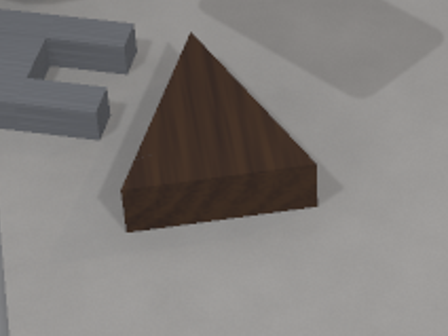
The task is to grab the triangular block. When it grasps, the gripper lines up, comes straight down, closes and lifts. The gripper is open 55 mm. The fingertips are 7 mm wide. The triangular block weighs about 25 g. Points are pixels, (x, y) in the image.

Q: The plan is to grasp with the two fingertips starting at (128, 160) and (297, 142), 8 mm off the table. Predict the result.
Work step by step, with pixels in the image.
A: Way in: clear.
The fingers overlap it by 11 mm from their tips.
Width at the pads: 45 mm
Once gripped, the pads press on it about 25° from head-on.
Weight: about 25 g
Center of mass: (211, 146), 1 mm horizontally from the middle of where it's gripped
The pads can hold that.
Answer: It's held firmly, and lifts cleanly.
